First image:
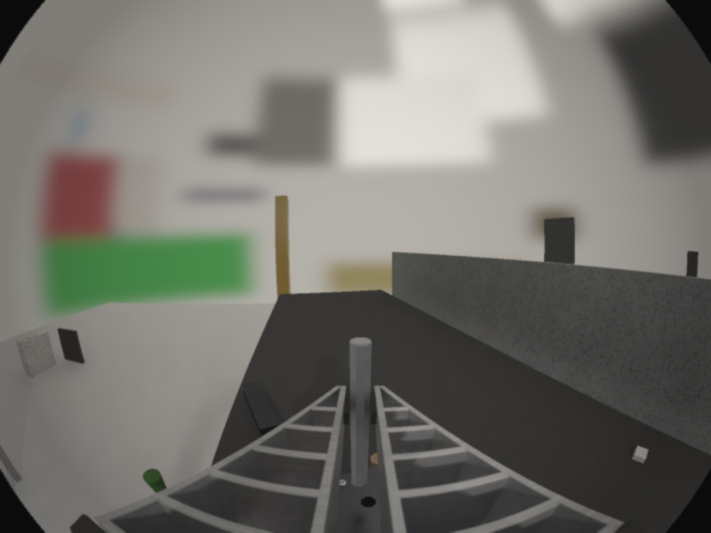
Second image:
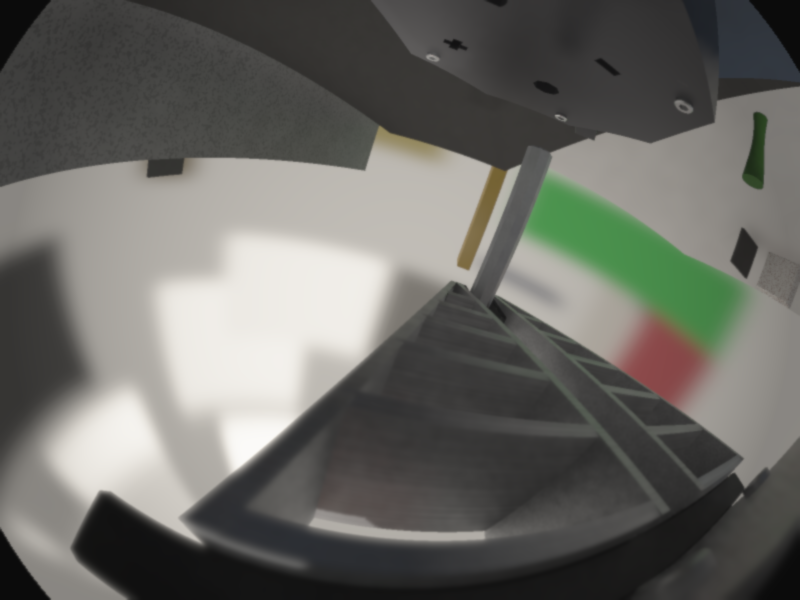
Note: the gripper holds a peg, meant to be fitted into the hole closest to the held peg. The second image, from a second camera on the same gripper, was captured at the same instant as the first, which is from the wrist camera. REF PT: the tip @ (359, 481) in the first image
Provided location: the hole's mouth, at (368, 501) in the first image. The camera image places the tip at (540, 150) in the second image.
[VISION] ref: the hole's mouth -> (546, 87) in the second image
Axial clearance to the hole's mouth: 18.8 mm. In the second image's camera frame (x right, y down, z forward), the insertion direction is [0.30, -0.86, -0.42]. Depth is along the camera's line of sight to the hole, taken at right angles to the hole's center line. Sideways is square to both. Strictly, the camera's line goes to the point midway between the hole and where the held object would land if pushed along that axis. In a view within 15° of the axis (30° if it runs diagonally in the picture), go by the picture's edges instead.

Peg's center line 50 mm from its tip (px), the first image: (360, 400)
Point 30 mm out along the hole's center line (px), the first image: (369, 468)
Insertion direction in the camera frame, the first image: [0.01, 1.00, 0.08]
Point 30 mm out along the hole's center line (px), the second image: (515, 179)
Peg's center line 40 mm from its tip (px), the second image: (490, 275)
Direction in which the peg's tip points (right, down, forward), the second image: [0.31, -0.86, -0.41]
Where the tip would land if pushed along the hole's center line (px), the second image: (558, 95)
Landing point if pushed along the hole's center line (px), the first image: (359, 501)
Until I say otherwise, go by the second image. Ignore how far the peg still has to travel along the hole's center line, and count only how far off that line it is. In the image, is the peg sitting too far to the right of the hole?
Yes
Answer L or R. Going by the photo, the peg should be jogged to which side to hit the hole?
L
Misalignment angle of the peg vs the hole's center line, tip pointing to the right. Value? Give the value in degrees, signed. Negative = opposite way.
1
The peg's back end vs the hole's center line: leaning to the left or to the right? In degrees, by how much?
Left, 1 deg
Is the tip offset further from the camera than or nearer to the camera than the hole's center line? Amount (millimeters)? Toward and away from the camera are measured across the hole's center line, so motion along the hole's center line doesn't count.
Further, 2.0 mm
